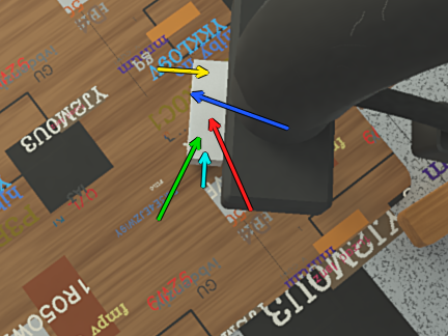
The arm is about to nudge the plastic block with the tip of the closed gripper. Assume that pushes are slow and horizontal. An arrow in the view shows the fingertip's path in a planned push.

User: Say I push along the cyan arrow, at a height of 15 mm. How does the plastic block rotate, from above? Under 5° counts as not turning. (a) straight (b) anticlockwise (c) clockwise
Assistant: a

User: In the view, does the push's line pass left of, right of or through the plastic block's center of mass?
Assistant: Through it

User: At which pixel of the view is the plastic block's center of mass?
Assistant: (207, 113)

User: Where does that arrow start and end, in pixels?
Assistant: From (203, 186) to (205, 154)
